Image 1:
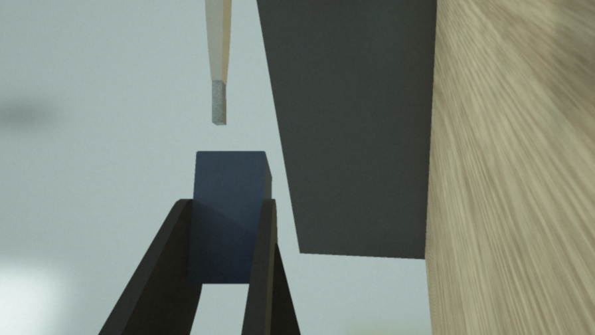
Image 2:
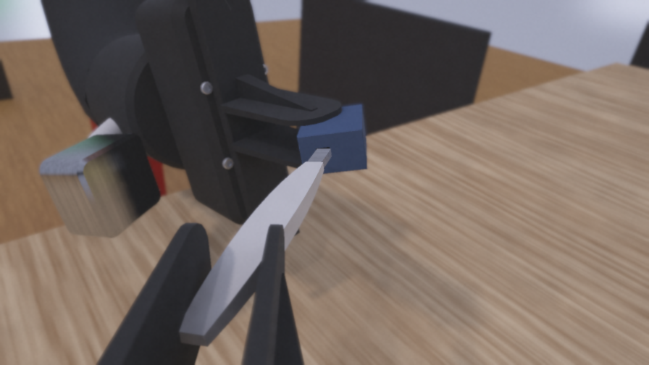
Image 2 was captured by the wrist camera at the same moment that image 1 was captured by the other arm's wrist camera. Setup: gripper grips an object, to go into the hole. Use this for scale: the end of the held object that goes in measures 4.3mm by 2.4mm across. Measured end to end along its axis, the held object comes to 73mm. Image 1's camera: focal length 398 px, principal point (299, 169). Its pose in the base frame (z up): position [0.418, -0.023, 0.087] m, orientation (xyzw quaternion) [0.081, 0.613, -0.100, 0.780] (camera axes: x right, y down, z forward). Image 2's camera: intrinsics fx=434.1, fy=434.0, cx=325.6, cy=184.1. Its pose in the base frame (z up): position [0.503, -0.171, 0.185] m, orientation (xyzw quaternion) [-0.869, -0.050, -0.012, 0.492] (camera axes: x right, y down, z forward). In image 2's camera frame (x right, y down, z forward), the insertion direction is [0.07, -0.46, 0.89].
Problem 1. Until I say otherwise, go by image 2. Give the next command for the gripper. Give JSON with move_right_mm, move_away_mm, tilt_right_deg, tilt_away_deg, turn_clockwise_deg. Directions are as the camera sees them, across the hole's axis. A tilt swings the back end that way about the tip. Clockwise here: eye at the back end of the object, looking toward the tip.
{"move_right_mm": -0.4, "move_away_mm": 4.0, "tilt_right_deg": 12, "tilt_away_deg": -3, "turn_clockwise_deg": -3}
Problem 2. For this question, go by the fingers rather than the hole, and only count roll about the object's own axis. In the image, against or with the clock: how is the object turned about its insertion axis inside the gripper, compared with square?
against the clock
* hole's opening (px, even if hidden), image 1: (231, 160)
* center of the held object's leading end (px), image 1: (219, 123)
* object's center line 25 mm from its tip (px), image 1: (218, 18)
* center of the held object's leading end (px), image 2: (324, 152)
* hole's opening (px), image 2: (323, 151)
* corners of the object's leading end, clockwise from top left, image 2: (317, 148), (330, 148), (331, 156), (318, 155)
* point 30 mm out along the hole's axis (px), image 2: (314, 196)
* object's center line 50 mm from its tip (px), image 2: (254, 250)
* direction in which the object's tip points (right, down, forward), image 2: [0.28, -0.46, 0.85]
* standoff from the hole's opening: 9.5 mm
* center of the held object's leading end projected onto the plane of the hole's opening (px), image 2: (326, 140)
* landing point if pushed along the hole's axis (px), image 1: (217, 163)
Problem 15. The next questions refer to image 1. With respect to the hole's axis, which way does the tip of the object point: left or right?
right
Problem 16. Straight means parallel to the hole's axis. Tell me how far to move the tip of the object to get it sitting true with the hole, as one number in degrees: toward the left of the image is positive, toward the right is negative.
3.2°
